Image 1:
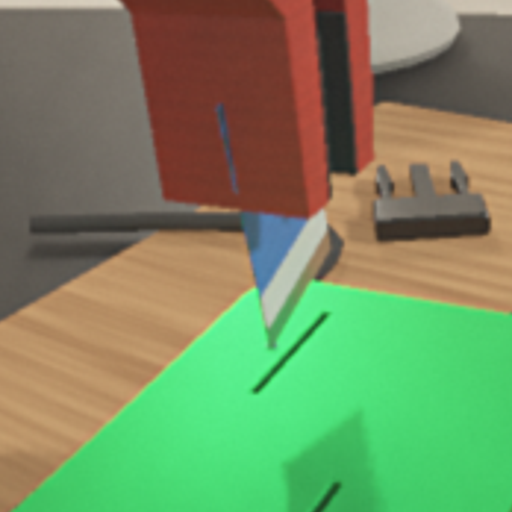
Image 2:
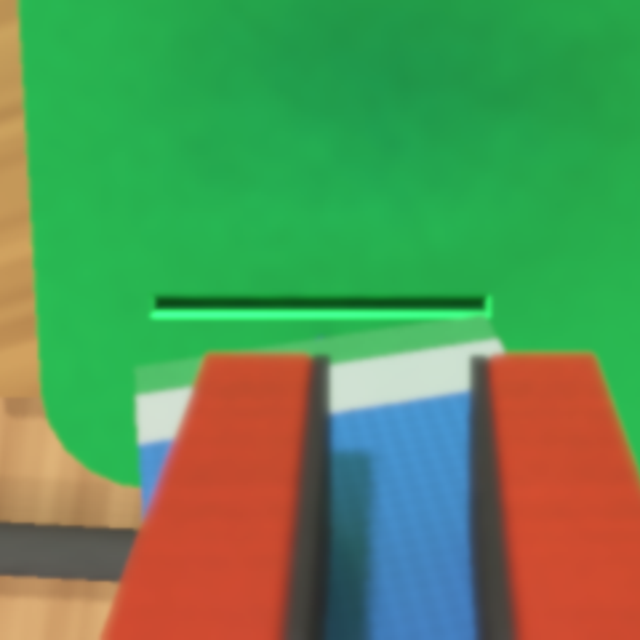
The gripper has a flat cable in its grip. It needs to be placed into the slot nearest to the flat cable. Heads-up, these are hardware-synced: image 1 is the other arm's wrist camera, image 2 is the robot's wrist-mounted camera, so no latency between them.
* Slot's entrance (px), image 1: (292, 350)
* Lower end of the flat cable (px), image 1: (301, 296)
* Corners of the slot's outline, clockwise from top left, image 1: (323, 311), (330, 313), (257, 393), (249, 391)
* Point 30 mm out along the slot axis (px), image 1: (278, 182)
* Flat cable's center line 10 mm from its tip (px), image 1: (291, 245)
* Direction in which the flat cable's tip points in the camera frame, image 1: [0.23, 0.82, 0.53]
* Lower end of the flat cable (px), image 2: (313, 343)
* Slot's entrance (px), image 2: (320, 306)
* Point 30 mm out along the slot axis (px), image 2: (297, 530)
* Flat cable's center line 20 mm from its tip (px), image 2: (356, 500)
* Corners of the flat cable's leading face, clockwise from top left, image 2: (142, 366), (477, 314), (478, 321), (143, 373)
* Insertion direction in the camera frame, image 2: [0.00, -0.23, 0.97]
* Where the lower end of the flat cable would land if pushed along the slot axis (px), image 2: (320, 279)
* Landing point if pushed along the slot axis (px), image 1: (305, 353)

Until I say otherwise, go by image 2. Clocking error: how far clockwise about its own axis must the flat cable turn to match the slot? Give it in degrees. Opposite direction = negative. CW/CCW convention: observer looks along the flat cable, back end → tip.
4

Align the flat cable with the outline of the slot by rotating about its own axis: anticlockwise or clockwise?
Clockwise

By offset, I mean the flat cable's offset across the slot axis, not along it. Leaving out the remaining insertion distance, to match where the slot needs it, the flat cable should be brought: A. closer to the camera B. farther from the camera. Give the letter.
B

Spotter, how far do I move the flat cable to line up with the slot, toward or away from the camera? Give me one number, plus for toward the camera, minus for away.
-2 mm

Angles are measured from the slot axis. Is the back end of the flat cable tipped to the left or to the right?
right

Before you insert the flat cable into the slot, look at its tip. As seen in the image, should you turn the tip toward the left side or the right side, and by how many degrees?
The right side, 11 degrees

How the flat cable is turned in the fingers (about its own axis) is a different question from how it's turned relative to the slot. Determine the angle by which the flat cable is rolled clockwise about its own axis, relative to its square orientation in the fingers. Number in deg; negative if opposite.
-4
